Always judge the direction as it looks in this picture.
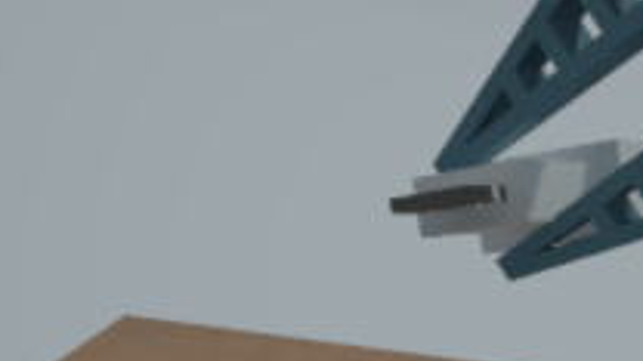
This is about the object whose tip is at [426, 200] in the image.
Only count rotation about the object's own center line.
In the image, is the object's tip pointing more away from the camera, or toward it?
toward
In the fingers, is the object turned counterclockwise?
no
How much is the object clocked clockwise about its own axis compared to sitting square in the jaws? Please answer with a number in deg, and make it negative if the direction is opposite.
25
